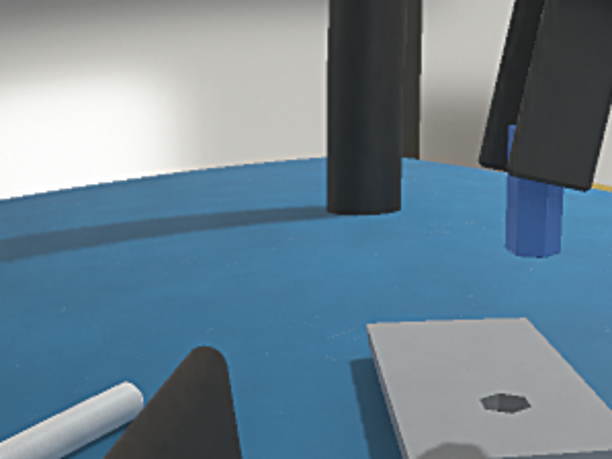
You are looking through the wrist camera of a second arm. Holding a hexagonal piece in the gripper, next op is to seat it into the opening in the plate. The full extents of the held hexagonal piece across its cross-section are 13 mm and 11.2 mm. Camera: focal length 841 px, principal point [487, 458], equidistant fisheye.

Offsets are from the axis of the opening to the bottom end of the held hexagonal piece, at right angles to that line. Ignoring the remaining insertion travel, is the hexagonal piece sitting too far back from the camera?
Yes.

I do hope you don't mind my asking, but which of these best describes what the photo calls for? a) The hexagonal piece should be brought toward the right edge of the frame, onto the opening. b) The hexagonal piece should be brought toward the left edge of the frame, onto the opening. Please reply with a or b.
b

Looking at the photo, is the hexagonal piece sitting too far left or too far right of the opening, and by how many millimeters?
Too far right, 5 mm

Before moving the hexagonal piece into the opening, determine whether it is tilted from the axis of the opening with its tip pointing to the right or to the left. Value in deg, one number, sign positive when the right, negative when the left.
1

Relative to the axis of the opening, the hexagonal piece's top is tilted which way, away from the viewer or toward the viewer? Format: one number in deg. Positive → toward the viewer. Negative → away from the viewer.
2
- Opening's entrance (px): [505, 403]
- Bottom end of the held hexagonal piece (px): [532, 251]
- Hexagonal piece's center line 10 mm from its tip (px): [534, 210]
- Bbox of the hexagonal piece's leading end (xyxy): [508, 246, 556, 257]
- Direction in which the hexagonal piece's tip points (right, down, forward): [-0.02, 0.88, 0.47]
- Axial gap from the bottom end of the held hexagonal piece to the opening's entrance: 37 mm
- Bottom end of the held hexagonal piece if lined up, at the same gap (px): [512, 252]
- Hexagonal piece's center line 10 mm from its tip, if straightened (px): [534, 209]
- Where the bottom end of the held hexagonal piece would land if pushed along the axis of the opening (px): [524, 400]
